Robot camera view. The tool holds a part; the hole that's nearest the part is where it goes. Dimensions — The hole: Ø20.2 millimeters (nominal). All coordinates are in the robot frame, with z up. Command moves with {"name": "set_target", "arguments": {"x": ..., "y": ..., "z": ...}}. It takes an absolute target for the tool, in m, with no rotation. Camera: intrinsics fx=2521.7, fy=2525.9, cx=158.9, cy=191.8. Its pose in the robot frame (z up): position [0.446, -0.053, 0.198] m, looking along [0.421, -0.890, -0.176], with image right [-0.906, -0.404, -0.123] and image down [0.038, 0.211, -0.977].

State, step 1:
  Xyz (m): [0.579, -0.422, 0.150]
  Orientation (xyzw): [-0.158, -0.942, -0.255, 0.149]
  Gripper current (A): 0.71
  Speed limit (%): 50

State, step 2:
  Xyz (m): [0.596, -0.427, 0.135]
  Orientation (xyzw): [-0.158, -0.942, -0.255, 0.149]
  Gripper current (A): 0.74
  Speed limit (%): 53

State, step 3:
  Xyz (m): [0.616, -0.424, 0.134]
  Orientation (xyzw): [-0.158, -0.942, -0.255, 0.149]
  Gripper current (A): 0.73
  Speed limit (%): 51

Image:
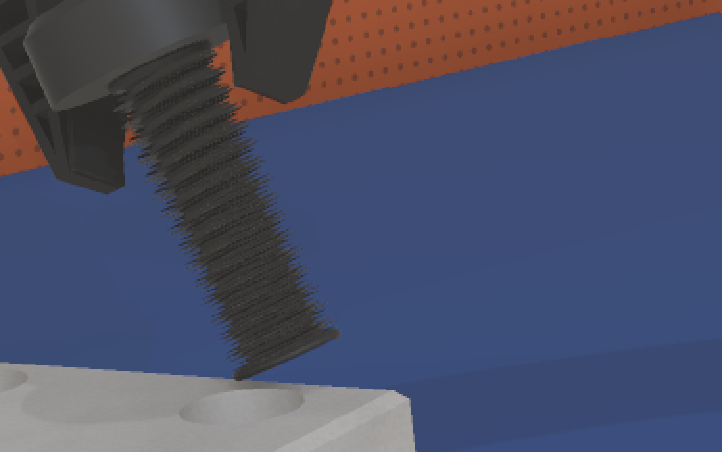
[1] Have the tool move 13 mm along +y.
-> {"name": "set_target", "arguments": {"x": 0.616, "y": -0.411, "z": 0.134}}
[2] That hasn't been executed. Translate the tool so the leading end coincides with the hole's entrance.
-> {"name": "set_target", "arguments": {"x": 0.619, "y": -0.409, "z": 0.130}}
